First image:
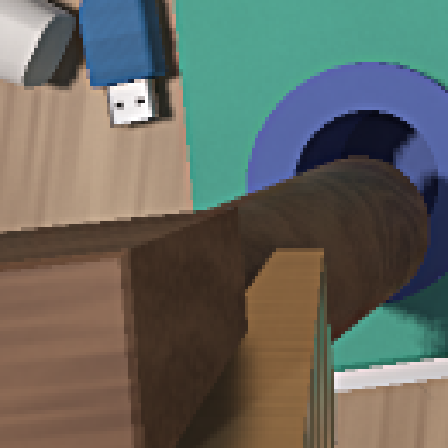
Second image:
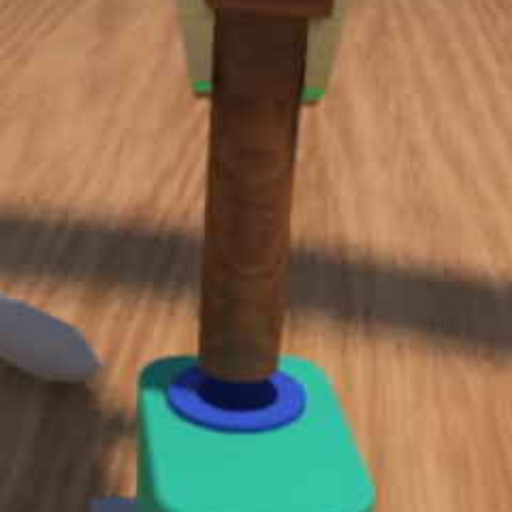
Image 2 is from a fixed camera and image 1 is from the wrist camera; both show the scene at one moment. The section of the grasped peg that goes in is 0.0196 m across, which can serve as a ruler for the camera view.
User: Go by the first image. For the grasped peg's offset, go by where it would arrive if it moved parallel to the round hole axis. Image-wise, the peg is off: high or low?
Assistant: Low

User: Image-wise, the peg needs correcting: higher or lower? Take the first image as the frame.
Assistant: Higher

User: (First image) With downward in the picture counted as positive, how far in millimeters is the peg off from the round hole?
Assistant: +5.9 mm

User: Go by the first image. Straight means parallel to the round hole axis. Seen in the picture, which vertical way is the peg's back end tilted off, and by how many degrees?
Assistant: Down, 1.5°

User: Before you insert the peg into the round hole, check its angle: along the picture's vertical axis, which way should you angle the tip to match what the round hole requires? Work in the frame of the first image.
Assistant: Down
